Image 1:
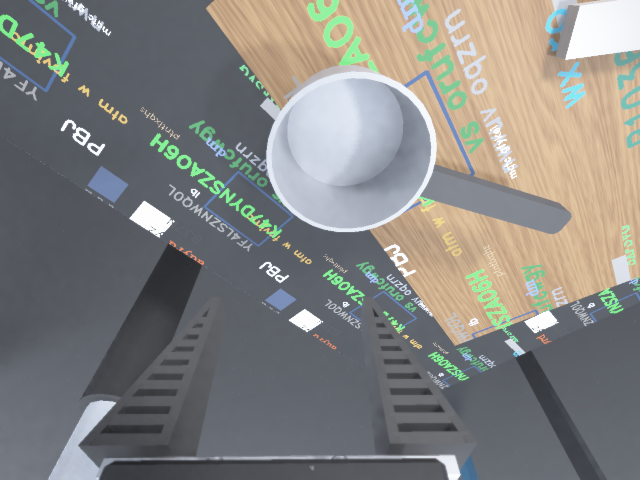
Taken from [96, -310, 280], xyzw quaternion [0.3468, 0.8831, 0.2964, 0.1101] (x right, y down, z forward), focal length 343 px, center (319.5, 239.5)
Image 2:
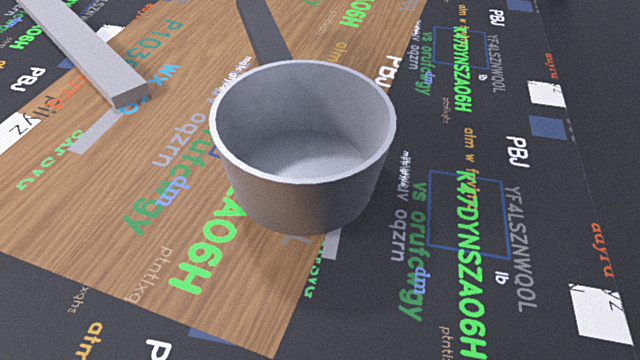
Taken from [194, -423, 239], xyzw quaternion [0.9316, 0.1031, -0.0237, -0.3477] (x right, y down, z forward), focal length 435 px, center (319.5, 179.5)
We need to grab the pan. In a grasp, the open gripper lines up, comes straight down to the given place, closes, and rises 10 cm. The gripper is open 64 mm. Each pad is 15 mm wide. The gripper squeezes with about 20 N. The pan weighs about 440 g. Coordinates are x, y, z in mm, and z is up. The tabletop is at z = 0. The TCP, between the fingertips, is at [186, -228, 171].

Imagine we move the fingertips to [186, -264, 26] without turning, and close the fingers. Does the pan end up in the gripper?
Yes.

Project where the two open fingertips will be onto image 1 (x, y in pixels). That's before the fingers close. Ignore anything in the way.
[226, 139] and [311, 139]
